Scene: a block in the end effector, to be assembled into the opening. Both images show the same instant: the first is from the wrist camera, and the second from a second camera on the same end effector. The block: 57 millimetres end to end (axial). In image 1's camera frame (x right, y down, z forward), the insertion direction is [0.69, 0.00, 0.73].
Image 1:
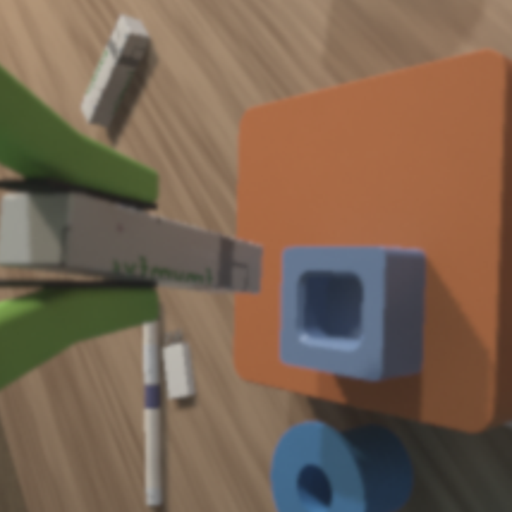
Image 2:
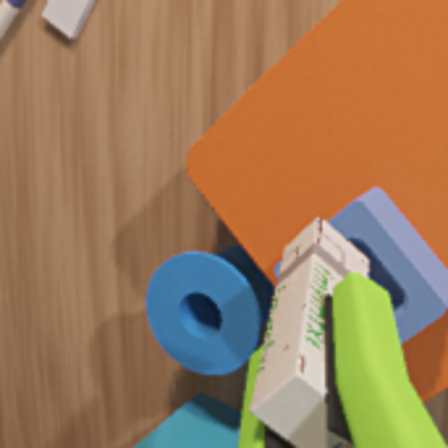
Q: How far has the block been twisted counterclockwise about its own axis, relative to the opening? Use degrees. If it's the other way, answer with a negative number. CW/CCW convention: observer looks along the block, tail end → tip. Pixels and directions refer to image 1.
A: 2
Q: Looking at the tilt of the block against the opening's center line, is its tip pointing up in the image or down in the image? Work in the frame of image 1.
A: Down
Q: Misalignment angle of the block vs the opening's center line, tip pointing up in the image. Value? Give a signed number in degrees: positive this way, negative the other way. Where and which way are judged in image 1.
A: -5
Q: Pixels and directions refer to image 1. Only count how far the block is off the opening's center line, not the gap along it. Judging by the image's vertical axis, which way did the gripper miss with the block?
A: Up
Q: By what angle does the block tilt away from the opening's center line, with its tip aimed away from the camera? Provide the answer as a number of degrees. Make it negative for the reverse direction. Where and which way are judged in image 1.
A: 20
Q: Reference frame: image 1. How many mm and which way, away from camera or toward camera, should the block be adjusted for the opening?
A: 10.9 mm toward the camera.
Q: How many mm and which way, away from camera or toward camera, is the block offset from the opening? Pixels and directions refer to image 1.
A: 10.9 mm away from the camera.
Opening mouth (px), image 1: (328, 309)
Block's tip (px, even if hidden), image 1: (234, 269)
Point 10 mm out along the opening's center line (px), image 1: (299, 310)
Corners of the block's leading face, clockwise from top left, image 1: (211, 247), (262, 247), (259, 292), (208, 291)
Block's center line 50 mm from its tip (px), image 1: (69, 236)
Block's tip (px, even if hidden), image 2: (326, 254)
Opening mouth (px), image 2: (357, 289)
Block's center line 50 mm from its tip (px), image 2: (311, 392)
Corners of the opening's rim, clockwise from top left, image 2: (309, 275), (355, 238), (407, 302), (359, 337)
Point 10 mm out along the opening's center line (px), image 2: (344, 302)
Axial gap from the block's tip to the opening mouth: 20.7 mm
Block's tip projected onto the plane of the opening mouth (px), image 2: (355, 231)
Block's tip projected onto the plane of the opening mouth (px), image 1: (298, 271)
